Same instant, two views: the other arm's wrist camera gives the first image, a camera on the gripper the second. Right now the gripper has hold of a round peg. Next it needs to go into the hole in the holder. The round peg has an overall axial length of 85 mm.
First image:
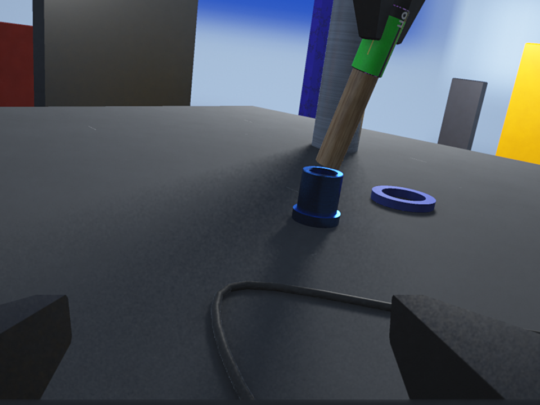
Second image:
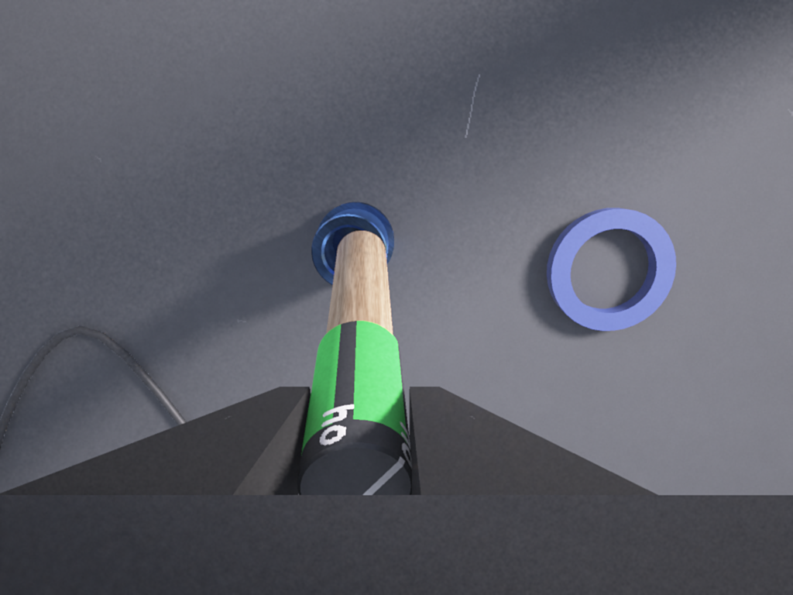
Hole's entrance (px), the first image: (322,171)
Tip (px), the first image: (327,163)
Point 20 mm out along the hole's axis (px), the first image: (328,134)
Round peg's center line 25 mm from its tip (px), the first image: (345,121)
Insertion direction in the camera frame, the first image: [-0.12, 0.95, 0.30]
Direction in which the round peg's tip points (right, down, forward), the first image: [-0.33, 0.86, 0.39]
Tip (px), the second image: (361,253)
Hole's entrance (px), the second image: (349,252)
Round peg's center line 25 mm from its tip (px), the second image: (360,293)
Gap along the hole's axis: 3.7 mm
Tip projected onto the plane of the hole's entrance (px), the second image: (362,251)
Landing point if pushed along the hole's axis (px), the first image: (326,170)
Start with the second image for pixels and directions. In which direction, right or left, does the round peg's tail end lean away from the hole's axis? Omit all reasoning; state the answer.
Right
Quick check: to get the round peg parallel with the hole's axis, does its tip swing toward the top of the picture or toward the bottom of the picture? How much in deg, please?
13.6° down
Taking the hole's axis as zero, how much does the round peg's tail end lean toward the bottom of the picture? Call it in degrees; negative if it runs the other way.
13.6
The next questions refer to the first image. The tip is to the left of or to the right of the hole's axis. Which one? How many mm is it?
1.8 mm right
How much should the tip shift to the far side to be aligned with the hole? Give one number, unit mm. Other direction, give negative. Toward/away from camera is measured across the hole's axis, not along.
-3.5
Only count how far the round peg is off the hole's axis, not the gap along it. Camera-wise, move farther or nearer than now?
Nearer
